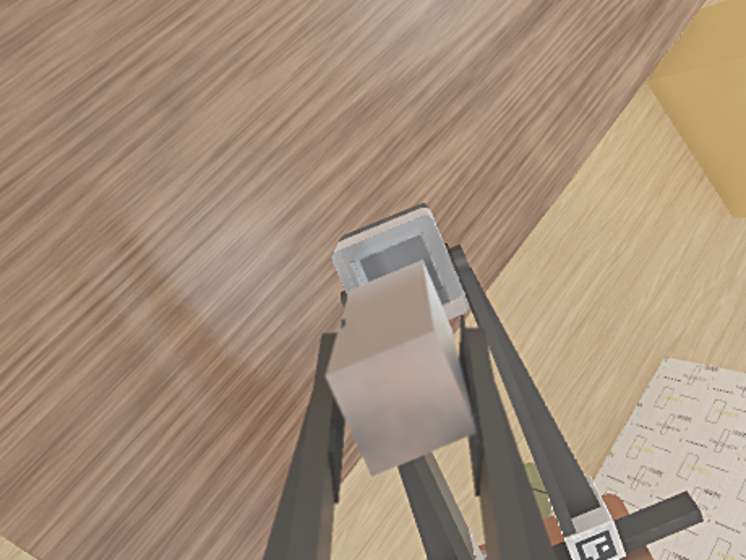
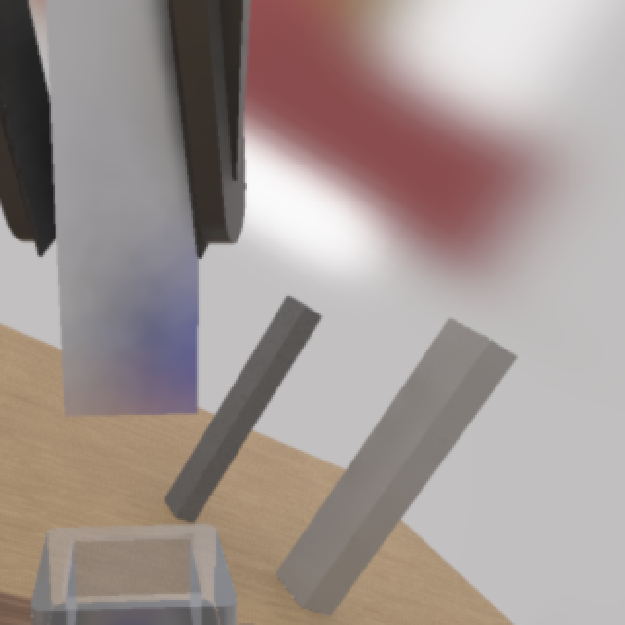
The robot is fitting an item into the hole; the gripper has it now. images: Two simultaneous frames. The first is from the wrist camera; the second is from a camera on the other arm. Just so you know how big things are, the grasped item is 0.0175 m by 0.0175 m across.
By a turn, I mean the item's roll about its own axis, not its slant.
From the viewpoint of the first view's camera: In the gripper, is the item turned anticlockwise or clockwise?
Anticlockwise
